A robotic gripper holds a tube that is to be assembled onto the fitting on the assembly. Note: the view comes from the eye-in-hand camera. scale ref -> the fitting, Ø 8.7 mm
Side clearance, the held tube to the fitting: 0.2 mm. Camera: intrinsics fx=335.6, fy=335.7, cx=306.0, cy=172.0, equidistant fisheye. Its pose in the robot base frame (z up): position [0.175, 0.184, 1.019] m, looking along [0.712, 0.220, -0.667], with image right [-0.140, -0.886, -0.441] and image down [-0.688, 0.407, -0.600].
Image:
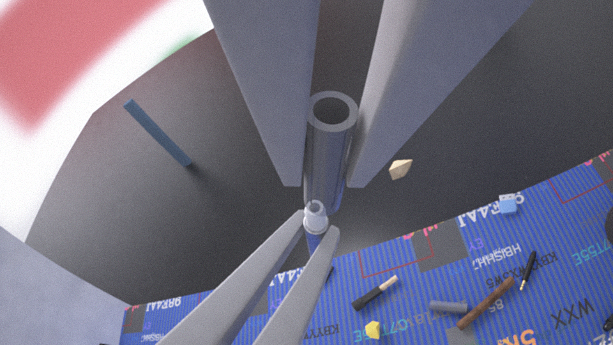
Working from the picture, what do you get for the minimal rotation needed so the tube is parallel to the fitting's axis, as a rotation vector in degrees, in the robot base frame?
[-4, 0, -1]

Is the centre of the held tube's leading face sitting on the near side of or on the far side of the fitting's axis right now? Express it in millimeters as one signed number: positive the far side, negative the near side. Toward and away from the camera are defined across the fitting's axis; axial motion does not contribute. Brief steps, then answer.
Leading end at [322, 199], fitting at [314, 207]
Gap along the axis ≈ 9.7 mm
Pushed straight on, it lands at [323, 210]
Its miss has a component of 3.4 px to the near side
Scale that way ≈ 2.33 px/mm
Offset = 3.4 / 2.33 = 1.5 mm
Answer: -1.5

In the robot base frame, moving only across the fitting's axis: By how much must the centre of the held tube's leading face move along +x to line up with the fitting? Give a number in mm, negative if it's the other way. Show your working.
Move right ≈ -3.2 mm, along [-0.10, -0.92, -0.37]
Move to the far side ≈ 1.5 mm, along [0.96, -0.19, 0.21]
x: -3.2 × -0.1 + 1.5 × 0.96 = 1.8 mm
Answer: 1.8

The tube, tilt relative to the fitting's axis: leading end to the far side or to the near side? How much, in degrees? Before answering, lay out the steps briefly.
If it were straight, the tube would be seen about 25° from end-on
It's seen about 27° from end-on
Its back end leans 27 - 25 = 2° to the far side, so its leading end points to the near side
Answer: 2° to the near side

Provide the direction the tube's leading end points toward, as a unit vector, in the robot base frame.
[0.25, 0.40, -0.88]

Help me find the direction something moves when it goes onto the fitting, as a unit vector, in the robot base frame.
[0.27, 0.33, -0.90]

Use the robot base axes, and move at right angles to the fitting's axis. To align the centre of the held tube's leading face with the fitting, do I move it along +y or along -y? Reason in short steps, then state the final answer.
Move right ≈ -3.2 mm, along [-0.10, -0.92, -0.37]
Move to the far side ≈ 1.5 mm, along [0.96, -0.19, 0.21]
y: -3.2 × -0.92 + 1.5 × -0.19 = 2.7 mm
Answer: +y

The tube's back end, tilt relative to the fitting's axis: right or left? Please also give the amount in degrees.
4° right

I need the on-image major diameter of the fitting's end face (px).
17

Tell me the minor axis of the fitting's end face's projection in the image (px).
16

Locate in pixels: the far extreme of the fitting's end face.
[314, 199]

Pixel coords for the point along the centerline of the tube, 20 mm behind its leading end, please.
[325, 171]

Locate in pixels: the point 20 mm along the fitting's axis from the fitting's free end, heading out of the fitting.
[312, 184]

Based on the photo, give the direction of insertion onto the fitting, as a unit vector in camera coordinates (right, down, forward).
[0.07, 0.49, 0.87]

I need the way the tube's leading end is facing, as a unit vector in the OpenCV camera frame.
[0.00, 0.52, 0.86]

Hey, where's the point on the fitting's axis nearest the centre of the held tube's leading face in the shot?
[313, 197]

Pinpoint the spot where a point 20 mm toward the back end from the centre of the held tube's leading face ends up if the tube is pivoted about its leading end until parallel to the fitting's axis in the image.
[321, 173]
